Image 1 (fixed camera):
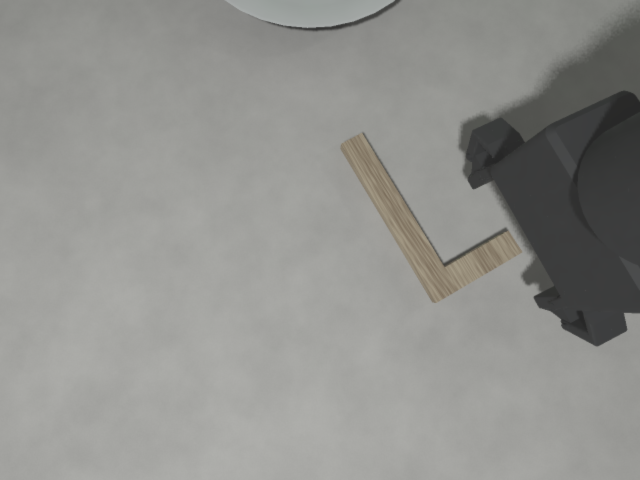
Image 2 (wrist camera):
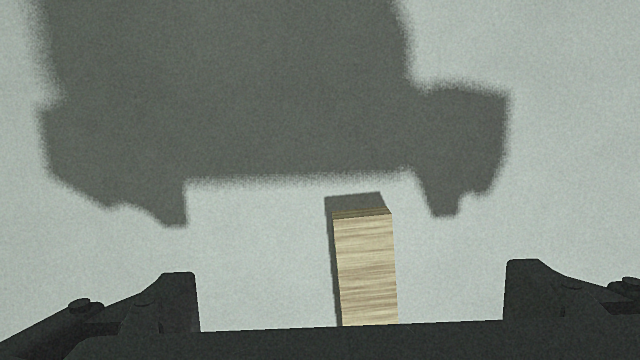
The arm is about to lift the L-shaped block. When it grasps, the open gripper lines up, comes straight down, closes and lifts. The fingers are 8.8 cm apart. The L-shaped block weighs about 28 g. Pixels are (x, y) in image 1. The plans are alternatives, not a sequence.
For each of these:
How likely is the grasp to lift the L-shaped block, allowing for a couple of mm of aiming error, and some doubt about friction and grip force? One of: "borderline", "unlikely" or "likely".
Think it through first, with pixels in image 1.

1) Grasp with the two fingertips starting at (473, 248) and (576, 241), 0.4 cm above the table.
Way in: a finger hits the L-shaped block at (468, 261).
Answer: unlikely

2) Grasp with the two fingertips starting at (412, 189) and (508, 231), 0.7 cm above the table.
Way in: a finger hits the L-shaped block at (507, 242).
Answer: unlikely

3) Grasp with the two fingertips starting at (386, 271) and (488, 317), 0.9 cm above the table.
Way in: clear.
The fingers overlap it by 0.1 cm from their tips.
They meet a corner or a slope.
That's too steep for friction to hold.
Answer: unlikely

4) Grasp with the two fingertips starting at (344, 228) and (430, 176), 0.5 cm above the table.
Way in: clear.
The fingers overlap it by 0.5 cm from their tips.
Width at the pads: 2.1 cm
Once gripped, the pads press on it head-on.
Weight: about 28 g
Center of mass: (420, 228), 3.6 cm horizontally from the middle of where it's gripped
The pads can hold that.
Answer: likely

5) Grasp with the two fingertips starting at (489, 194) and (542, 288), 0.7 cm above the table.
Way in: clear.
The fingers overlap it by 0.4 cm from their tips.
Width at the pads: 2.0 cm
Once gripped, the pads press on it head-on.
Weight: about 28 g
Center of mass: (420, 228), 7.5 cm horizontally from the middle of where it's gripped
The pads can hold that.
Answer: likely
